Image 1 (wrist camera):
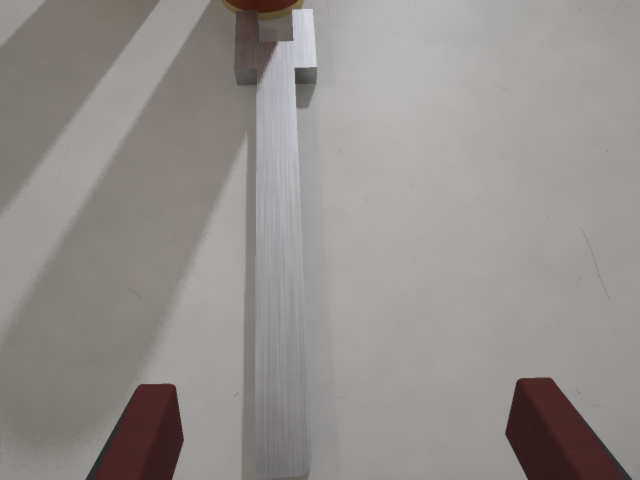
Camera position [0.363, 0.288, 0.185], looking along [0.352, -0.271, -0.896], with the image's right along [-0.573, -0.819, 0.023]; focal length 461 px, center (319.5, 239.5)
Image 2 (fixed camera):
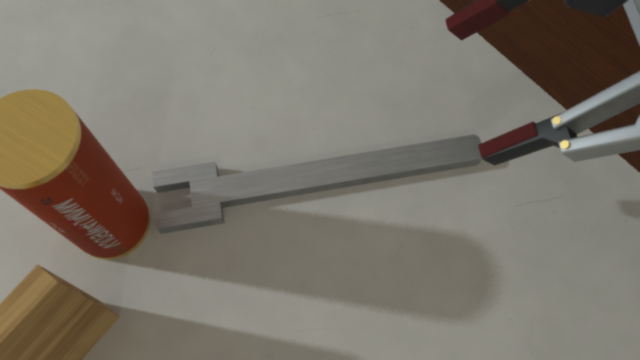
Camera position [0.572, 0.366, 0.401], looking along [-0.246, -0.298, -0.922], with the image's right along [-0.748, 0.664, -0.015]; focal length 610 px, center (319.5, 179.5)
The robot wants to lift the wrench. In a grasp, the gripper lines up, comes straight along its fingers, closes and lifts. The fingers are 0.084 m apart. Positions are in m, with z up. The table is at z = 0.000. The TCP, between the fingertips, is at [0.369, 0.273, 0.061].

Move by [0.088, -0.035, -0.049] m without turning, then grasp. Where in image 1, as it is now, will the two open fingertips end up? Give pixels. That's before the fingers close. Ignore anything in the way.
[185, 199] and [378, 198]

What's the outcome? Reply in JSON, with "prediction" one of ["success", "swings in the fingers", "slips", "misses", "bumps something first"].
{"prediction": "success"}

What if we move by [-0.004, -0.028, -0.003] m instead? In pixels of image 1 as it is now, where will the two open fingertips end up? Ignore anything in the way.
[283, 363] and [586, 358]

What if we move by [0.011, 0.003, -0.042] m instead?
[189, 403] and [434, 399]

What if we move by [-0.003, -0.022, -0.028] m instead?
[267, 388] and [529, 383]

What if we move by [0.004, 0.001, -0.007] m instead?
[178, 406] and [487, 400]

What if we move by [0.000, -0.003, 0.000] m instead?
[192, 405] and [519, 399]

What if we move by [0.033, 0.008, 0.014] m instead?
[74, 310] and [415, 306]
